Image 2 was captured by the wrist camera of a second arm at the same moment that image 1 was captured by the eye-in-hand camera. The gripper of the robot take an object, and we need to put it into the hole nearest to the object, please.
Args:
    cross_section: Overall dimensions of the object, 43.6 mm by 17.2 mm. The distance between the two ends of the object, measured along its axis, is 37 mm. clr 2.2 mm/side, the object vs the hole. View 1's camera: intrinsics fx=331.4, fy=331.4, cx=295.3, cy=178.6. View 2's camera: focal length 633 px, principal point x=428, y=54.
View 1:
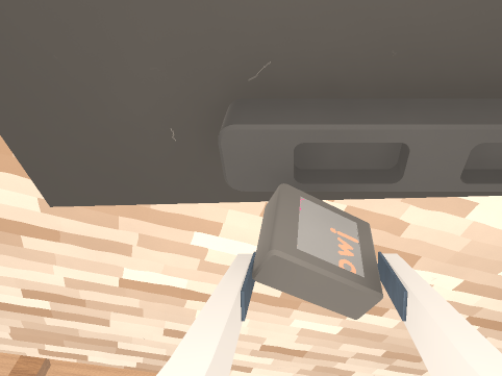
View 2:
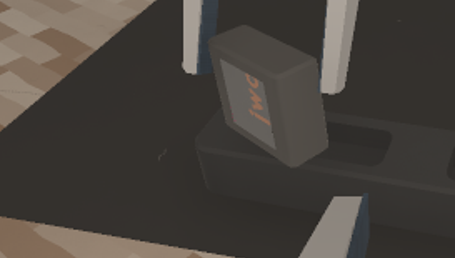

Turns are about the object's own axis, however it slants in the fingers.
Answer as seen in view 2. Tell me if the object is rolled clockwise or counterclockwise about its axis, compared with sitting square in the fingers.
Clockwise
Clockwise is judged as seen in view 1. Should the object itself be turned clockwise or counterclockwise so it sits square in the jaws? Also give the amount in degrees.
29° counterclockwise
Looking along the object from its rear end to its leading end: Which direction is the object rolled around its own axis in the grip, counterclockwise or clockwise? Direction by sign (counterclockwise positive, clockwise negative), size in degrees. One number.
-29
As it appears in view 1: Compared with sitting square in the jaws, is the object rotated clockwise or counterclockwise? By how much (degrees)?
29° clockwise
